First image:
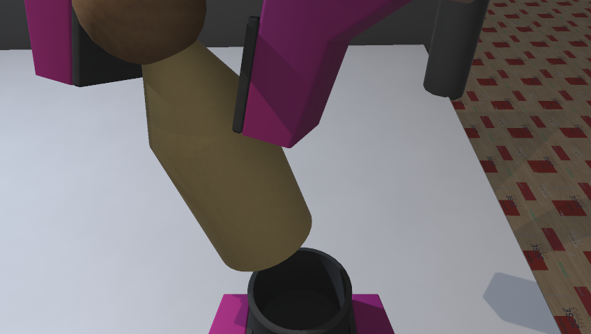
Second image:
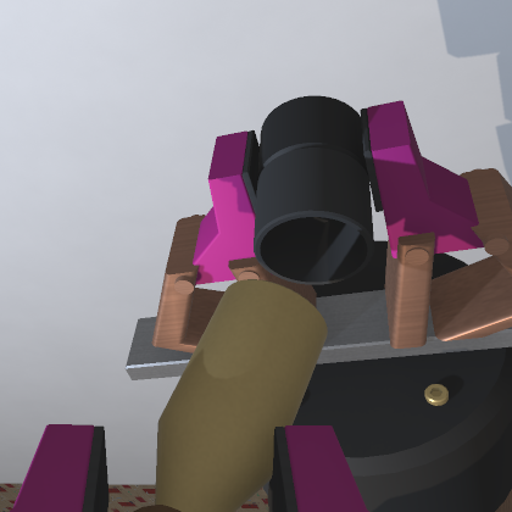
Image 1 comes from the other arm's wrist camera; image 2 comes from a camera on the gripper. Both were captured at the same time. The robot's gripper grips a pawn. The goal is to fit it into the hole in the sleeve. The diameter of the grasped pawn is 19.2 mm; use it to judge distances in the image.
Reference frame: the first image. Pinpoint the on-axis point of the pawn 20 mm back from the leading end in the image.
[222, 151]
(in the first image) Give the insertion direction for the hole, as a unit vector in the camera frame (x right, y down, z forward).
[0.02, 0.78, 0.62]
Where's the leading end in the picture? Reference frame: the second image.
[275, 313]
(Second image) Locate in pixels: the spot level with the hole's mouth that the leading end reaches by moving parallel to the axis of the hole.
[277, 248]
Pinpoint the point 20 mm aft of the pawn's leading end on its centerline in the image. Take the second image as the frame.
[231, 411]
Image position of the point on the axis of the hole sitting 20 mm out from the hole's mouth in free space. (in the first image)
[297, 221]
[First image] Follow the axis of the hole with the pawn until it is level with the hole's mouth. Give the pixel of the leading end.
[270, 279]
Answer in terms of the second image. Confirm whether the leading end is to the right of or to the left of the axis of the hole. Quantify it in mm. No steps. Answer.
6.5 mm left
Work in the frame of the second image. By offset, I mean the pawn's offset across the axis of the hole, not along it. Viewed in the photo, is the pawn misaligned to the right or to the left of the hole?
Left
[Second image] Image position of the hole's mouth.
[313, 251]
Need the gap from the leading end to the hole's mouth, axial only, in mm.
14.4
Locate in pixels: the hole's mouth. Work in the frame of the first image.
[299, 286]
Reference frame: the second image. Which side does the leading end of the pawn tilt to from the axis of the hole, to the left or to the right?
Right
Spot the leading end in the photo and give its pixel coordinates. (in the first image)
[266, 234]
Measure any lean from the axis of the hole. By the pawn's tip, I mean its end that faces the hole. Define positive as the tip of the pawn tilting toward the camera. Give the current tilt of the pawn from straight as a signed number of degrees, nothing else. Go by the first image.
7
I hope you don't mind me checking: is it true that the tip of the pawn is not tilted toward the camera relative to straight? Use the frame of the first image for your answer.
No
